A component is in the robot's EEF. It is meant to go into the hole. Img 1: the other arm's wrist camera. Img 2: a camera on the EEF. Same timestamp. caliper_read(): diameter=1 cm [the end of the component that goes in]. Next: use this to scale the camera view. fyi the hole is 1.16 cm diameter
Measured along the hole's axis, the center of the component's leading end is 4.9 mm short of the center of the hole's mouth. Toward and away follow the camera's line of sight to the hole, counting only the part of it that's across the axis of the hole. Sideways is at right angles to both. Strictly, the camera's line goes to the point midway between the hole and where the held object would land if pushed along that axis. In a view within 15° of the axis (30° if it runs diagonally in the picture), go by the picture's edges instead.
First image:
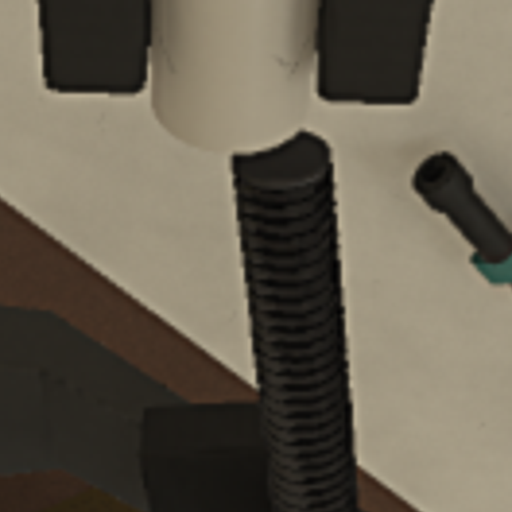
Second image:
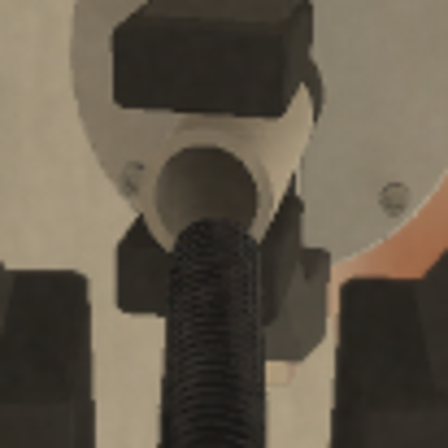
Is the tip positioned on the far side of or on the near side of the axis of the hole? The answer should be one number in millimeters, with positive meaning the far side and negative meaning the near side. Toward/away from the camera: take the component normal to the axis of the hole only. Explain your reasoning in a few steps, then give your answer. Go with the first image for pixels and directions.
The first image: tip at (280, 153), hole at (231, 99)
The second image: tip at (215, 257), hole at (206, 198)
Let g be the gap along the axis, d the offset away from the first image's camera, and s the offset to the right in the first image
s ≈ 5.0 mm
In the first image it looks 4.9 mm out along the axis: 0.76 g - 0.65 d + 0.02 s = 4.9
In the second image it looks 4.1 mm across the axis (right is positive): -0.85 d + 0.53 s = 4.1
Solving: g = 4.9 mm, d = -1.7 mm
=> -1.7

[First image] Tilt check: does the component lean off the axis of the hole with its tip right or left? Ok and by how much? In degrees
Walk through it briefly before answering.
Tip at (280, 153)
30 mm back along its center line: (303, 387)
If it were straight, that would be at (266, 355)
The difference has a component of 37.9 px right
At about 9.3 px/mm, that's 37.9 / 9.3 = 4.1 mm
Its back end leans asin(4.1 / 30) = 8° that way, so its tip points left
=> 8° left

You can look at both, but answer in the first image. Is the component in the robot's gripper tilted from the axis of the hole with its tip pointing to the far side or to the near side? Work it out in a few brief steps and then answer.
Tip at (280, 153)
30 mm back along its center line: (303, 387)
If it were straight, that would be at (266, 355)
The difference has a component of 33.7 px to the near side
At about 7.46 px/mm, that's 33.7 / 7.46 = 4.5 mm
Its back end leans asin(4.5 / 30) = 9° that way, so its tip points to the far side
=> far side
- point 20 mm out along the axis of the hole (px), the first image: (225, 246)
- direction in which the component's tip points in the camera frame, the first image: [-0.09, -0.85, -0.52]
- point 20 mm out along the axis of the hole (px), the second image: (173, 252)
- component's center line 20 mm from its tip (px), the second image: (214, 345)
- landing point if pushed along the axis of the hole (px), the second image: (222, 244)
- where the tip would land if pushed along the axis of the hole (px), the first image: (283, 115)

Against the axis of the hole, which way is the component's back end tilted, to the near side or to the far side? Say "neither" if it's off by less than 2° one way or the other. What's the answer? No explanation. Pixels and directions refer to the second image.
far side

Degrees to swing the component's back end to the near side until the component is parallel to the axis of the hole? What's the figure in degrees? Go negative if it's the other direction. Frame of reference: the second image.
3
